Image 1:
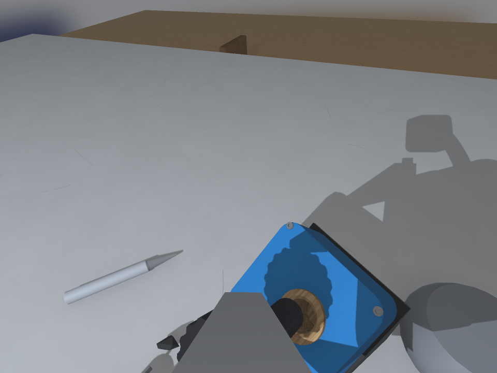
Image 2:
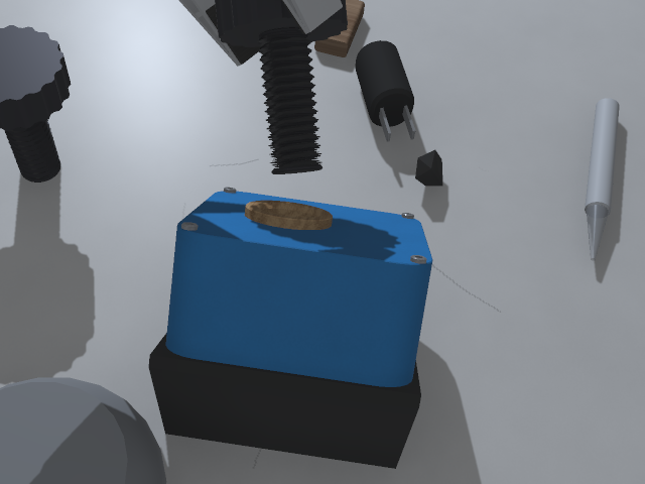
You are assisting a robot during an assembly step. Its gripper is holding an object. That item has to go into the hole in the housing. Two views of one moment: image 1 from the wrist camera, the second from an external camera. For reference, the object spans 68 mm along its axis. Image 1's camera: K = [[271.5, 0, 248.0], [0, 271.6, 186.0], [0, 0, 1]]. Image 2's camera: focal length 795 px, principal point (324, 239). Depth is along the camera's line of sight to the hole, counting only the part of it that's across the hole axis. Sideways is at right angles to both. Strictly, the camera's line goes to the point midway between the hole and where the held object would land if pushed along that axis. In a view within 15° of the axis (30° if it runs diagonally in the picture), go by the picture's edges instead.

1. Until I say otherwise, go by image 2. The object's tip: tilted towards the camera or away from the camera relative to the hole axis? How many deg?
Towards, 11°
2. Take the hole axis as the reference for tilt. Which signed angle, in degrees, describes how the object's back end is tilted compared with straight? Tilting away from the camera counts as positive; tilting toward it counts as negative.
+11°
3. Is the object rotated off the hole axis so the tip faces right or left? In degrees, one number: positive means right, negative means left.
13
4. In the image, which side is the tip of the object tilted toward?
Right
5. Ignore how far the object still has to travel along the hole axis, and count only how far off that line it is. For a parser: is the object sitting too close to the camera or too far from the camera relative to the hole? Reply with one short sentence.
It is too close to the camera.
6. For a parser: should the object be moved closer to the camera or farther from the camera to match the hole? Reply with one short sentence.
It should be moved farther from the camera.
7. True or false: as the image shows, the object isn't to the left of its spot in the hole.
True
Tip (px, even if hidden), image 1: (288, 313)
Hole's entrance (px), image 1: (299, 316)
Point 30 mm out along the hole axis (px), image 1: (275, 319)
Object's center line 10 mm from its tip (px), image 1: (281, 320)
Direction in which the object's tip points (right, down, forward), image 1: [0.53, 0.01, 0.85]
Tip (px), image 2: (297, 171)
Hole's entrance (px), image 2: (289, 209)
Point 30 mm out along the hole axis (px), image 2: (299, 130)
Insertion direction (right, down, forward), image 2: [-0.13, 0.97, 0.22]
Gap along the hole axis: 14.9 mm
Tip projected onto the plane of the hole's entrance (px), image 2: (292, 211)
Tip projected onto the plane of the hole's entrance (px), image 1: (299, 312)
